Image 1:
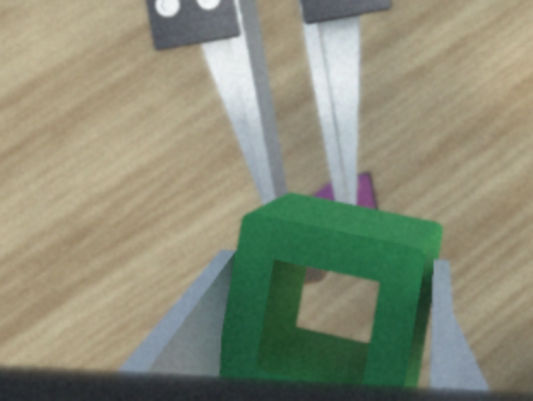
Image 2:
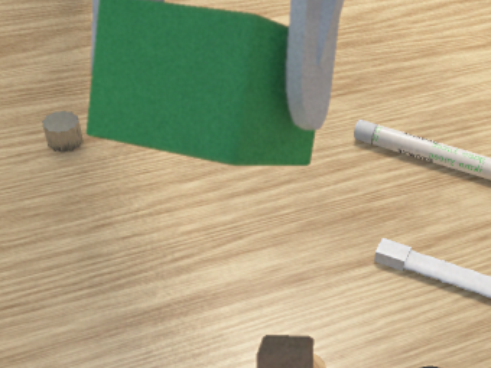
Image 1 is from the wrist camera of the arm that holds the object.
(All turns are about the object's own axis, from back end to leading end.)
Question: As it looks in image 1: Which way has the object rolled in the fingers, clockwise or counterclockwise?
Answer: Clockwise
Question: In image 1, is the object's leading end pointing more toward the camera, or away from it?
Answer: Away
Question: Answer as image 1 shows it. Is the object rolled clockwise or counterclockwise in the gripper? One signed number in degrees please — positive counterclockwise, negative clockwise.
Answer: -8
